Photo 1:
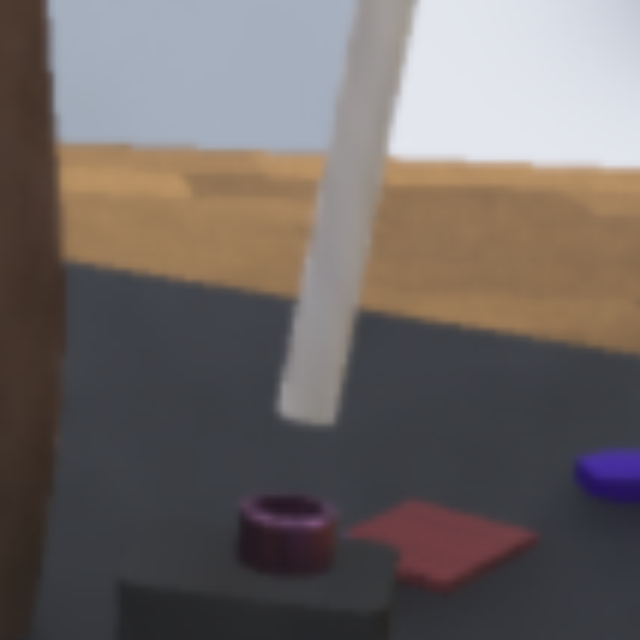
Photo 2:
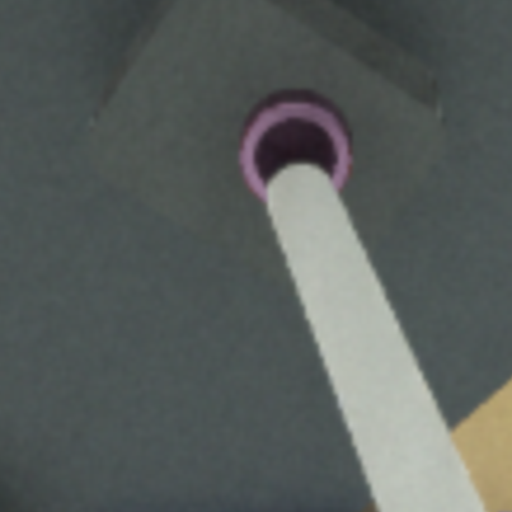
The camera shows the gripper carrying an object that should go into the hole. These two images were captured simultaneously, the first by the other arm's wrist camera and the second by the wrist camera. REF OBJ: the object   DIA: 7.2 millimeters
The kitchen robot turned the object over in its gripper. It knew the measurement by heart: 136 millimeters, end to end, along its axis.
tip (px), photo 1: (305, 415)
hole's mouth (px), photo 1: (289, 506)
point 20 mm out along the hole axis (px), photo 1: (302, 351)
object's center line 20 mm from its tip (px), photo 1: (337, 255)
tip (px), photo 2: (300, 197)
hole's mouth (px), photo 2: (295, 158)
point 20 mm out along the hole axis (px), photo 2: (294, 205)
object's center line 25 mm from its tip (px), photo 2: (328, 264)
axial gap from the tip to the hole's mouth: 1.2 cm
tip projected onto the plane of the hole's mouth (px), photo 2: (301, 168)
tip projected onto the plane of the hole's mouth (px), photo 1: (297, 509)
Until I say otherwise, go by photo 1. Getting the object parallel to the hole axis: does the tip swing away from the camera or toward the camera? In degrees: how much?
3 degrees away
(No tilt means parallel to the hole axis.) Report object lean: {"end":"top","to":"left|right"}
{"end":"top","to":"right"}
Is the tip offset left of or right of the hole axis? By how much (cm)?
0.1 cm right
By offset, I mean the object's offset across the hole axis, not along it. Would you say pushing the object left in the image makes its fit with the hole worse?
No
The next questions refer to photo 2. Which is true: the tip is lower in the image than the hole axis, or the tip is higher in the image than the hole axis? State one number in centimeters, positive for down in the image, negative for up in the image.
0.1
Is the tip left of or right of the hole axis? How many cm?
0.1 cm right
